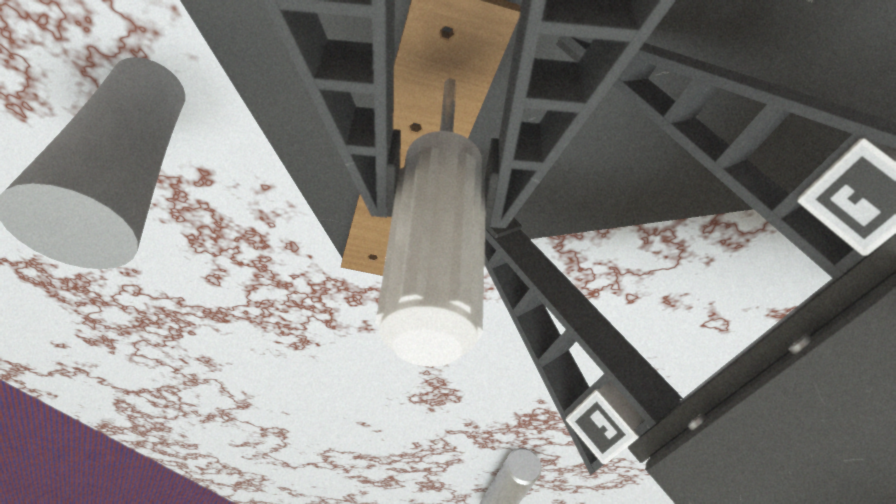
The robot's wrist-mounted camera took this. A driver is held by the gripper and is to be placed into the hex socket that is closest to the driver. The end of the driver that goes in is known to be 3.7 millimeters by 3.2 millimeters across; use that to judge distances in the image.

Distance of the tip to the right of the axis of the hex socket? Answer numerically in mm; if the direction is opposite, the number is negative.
2
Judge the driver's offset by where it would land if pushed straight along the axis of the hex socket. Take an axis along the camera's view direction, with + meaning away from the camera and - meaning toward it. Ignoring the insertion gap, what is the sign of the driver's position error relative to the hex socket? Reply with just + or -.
+
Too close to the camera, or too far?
Too far.
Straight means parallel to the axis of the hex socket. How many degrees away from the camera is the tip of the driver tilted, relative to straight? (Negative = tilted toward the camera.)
2.0°
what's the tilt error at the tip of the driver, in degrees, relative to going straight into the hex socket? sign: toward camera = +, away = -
-2.0°
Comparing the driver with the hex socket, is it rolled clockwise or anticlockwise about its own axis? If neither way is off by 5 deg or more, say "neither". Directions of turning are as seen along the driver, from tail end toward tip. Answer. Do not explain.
neither
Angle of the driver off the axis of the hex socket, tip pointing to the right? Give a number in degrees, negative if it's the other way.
1.0
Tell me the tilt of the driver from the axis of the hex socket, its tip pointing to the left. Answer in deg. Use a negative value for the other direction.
-1.0
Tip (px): (450,82)
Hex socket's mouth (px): (447,33)
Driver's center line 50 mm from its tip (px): (439,204)
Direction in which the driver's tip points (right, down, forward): [0.06, -0.75, 0.66]
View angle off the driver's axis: 34.2 deg
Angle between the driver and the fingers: 90.0 deg
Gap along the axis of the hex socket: 12 mm
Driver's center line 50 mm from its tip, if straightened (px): (443,209)
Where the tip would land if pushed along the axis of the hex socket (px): (452,59)
